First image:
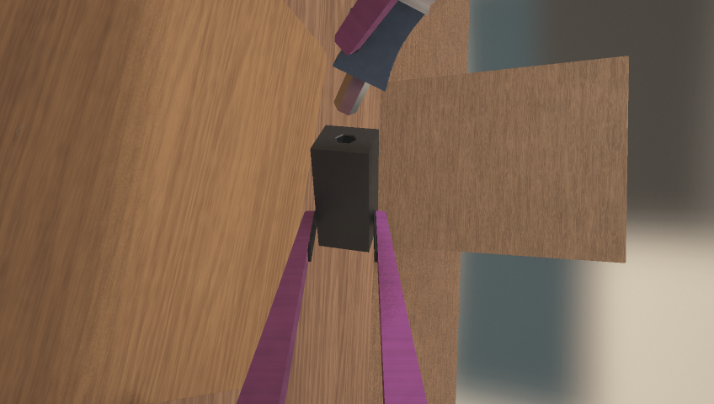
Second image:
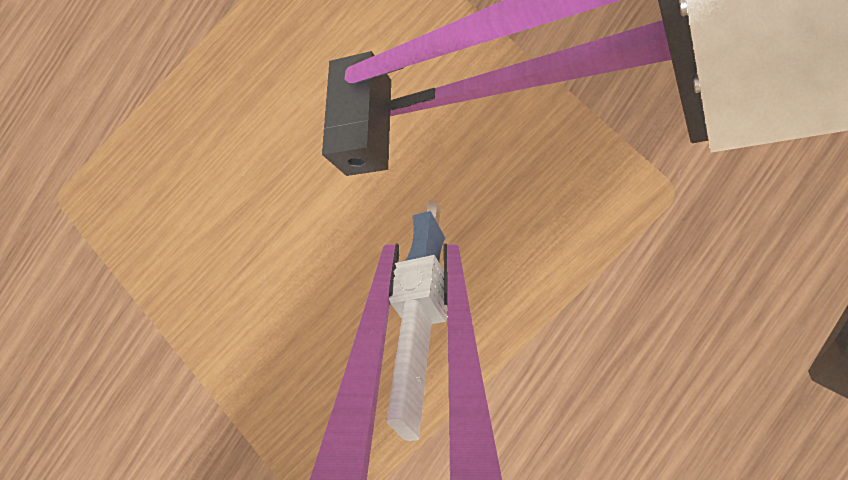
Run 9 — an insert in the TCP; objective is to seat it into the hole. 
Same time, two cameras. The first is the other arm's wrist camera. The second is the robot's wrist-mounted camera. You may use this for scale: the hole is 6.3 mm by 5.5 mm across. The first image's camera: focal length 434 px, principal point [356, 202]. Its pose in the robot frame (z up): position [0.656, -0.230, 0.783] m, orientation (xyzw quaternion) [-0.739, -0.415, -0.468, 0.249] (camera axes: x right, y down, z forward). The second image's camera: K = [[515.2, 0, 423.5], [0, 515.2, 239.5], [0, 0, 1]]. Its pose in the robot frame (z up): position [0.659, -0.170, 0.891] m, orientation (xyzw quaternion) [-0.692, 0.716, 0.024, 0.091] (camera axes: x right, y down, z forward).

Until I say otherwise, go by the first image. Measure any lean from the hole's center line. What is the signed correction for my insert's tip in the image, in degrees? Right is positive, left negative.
24°
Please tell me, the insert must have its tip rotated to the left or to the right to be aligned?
To the right.
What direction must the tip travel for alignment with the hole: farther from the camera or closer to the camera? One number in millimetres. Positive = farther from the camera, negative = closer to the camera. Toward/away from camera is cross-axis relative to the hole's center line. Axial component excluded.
31.9
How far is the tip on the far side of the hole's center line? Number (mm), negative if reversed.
-31.9
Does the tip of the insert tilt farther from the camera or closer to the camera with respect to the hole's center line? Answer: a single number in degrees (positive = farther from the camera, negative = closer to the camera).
10
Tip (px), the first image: [344, 108]
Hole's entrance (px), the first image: [345, 138]
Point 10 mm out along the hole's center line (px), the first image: [344, 108]
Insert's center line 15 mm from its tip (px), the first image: [373, 47]
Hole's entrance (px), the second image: [356, 162]
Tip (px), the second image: [432, 206]
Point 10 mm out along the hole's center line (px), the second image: [354, 188]
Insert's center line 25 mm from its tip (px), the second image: [423, 269]
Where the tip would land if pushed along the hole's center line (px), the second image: [432, 137]
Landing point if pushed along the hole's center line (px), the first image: [347, 195]
